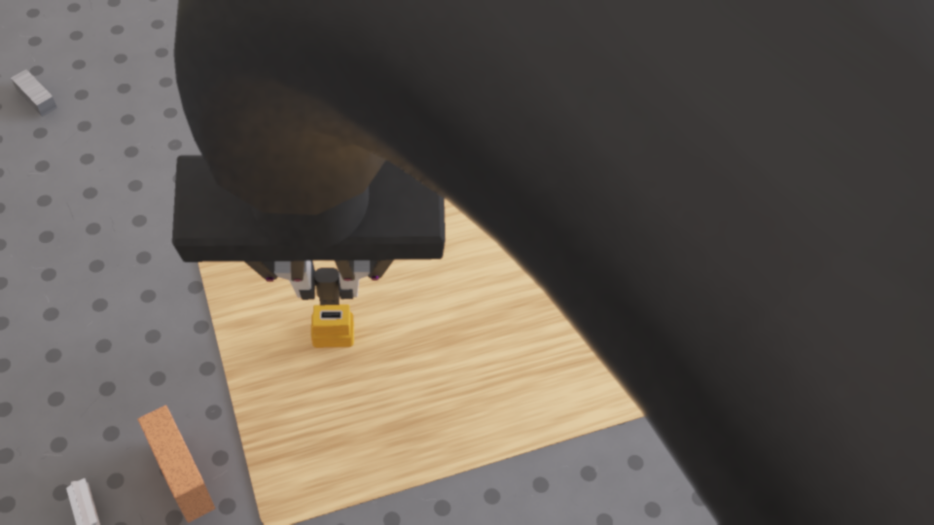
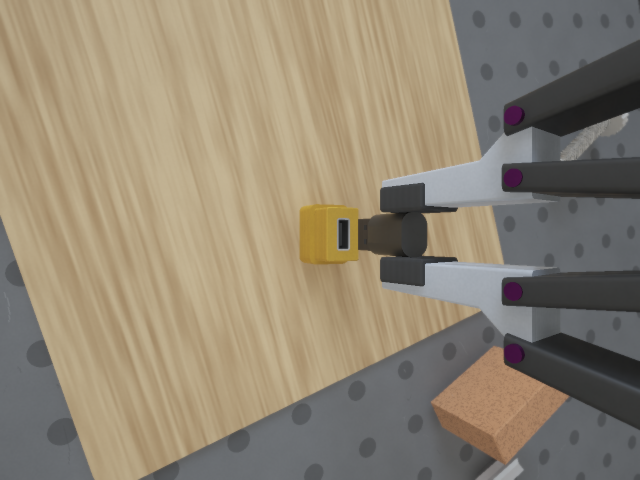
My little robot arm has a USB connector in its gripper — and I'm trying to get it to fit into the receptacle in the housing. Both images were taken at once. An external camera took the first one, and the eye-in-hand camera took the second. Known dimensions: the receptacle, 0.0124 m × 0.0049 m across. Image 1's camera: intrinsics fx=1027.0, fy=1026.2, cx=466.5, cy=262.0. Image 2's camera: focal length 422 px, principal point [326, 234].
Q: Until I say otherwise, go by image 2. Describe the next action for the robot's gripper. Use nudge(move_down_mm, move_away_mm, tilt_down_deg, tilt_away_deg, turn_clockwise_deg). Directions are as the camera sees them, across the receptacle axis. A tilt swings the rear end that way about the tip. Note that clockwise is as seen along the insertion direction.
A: nudge(-0.1, 0.0, 0, 0, 0)
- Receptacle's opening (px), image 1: [331, 314]
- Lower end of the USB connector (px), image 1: [329, 302]
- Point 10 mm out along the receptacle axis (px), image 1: [330, 307]
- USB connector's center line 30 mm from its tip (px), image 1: [327, 277]
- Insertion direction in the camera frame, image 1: [-0.06, 0.53, 0.84]
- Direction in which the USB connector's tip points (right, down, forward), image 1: [-0.06, 0.53, 0.85]
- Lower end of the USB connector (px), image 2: [362, 234]
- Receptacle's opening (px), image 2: [343, 234]
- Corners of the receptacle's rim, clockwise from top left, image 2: [338, 219], [348, 219], [348, 248], [338, 249]
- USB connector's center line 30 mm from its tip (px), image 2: [409, 234]
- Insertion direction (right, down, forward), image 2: [-0.43, 0.00, 0.90]
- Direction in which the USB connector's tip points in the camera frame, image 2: [-0.43, 0.00, 0.90]
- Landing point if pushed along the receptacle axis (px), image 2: [343, 234]
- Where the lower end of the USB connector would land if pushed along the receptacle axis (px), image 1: [331, 314]
